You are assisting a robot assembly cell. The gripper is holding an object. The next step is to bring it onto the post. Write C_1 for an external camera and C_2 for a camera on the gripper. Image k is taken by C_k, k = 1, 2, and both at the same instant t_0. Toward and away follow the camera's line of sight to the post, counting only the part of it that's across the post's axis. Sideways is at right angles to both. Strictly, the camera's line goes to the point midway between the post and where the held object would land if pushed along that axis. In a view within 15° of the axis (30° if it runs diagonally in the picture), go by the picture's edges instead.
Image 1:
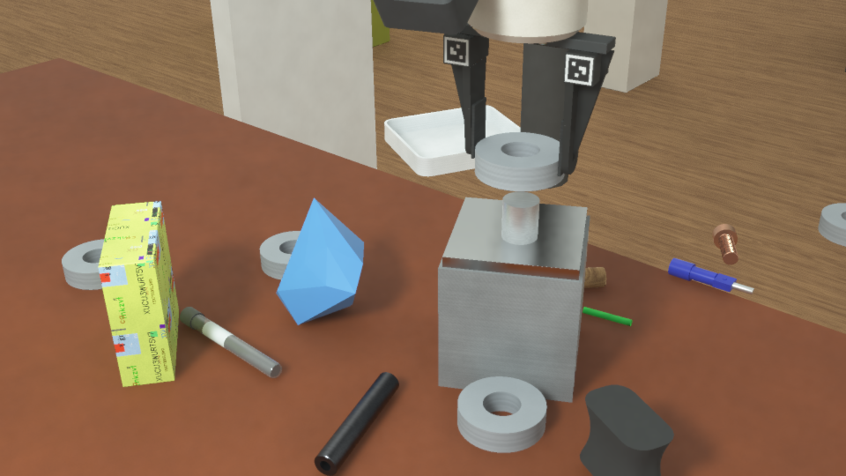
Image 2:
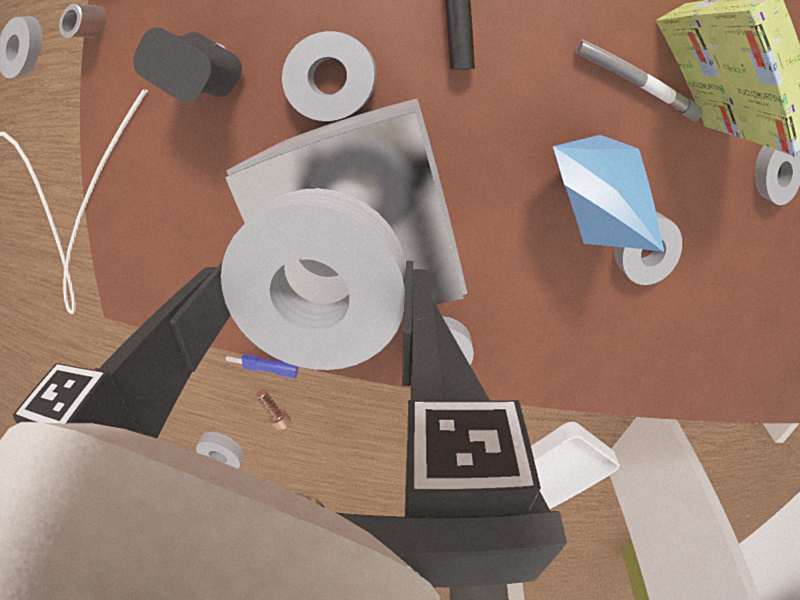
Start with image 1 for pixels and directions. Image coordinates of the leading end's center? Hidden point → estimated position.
(519, 172)
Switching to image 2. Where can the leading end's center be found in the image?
(320, 272)
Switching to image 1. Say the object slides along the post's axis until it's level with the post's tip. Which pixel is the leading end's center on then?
(518, 198)
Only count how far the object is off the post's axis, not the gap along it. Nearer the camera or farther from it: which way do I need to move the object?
Nearer the camera.
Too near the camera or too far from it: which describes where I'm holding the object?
Too far from it.
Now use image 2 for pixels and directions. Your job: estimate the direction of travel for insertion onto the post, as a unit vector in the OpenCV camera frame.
[0.03, -0.52, 0.86]
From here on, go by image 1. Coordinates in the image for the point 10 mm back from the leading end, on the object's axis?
(520, 157)
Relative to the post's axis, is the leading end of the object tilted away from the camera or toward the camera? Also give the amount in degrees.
0 deg
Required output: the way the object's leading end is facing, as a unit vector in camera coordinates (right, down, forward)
[0.01, 0.88, 0.48]
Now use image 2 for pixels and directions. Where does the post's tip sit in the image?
(325, 248)
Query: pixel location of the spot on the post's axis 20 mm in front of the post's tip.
(312, 275)
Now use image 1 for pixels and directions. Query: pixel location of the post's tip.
(521, 199)
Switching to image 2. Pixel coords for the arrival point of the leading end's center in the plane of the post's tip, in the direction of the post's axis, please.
(330, 249)
